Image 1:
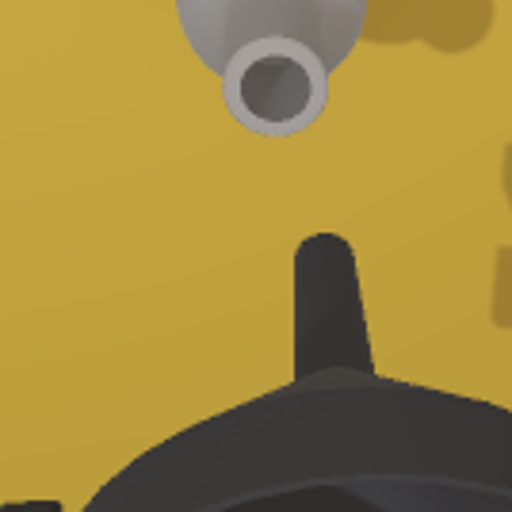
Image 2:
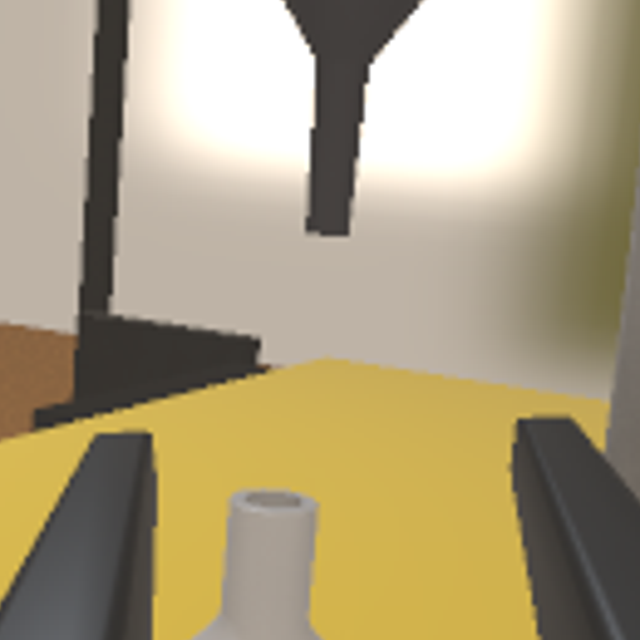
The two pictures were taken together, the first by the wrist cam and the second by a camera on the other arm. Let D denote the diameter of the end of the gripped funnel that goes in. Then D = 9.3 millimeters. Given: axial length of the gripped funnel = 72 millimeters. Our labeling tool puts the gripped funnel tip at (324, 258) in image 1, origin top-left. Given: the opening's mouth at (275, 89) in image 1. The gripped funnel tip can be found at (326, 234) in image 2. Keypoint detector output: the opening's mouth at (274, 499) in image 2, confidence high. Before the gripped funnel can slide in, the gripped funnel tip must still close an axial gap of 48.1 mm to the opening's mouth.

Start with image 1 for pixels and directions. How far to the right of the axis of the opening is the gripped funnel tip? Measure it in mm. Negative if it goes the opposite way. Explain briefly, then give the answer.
Tip at (324, 258), opening at (275, 89)
Gap along the axis ≈ 48.1 mm
Pushed straight in, it lands at (309, 87)
Its miss has a component of 34.0 px right
Scale that way ≈ 6.6 px/mm
Offset = 34.0 / 6.6 = 5.2 mm
So: +5.2
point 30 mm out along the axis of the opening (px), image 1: (280, 188)
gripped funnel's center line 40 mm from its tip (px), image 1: (342, 470)
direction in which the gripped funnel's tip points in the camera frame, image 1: [-0.06, -0.65, 0.76]
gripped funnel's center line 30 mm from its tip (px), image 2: (343, 55)
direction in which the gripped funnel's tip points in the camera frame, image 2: [-0.09, 0.98, 0.18]
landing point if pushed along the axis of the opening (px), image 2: (302, 503)
